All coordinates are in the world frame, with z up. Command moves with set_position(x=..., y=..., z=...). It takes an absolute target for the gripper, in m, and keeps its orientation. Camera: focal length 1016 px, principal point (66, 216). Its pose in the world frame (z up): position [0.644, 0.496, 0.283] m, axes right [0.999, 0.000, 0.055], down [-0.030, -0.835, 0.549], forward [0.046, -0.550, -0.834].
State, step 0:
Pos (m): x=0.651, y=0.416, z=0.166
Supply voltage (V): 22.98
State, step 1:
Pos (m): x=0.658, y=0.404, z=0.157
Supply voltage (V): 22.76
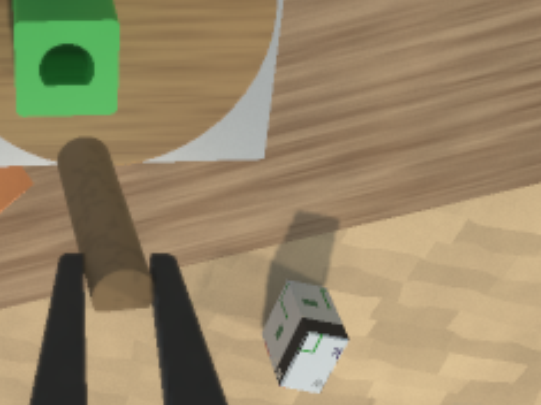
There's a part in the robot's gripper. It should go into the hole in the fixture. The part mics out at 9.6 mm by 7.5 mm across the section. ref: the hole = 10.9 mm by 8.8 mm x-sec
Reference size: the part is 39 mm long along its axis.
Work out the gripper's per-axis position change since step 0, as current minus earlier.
x=0.007, y=-0.012, z=-0.009

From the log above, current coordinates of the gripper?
x=0.658, y=0.404, z=0.157

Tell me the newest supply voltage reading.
22.76 V
